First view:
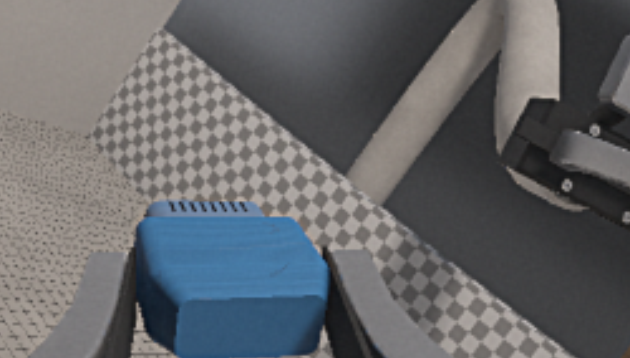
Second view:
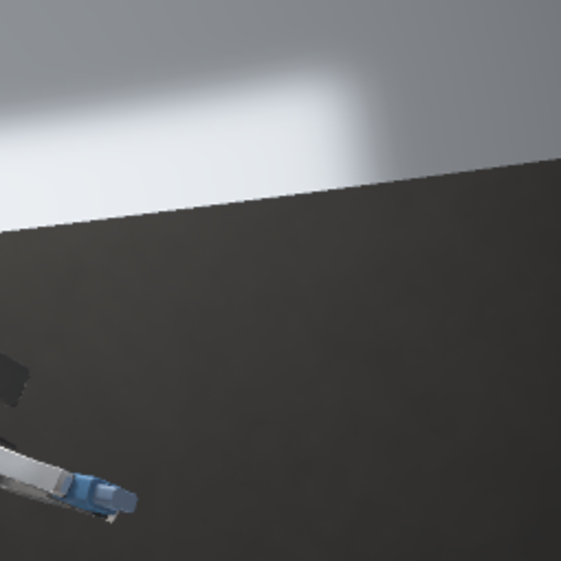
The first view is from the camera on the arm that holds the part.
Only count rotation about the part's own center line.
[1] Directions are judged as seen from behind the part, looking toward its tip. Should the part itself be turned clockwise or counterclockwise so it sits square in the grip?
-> counterclockwise

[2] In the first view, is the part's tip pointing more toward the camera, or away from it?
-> away

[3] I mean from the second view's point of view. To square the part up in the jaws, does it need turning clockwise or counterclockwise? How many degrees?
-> clockwise, 6°
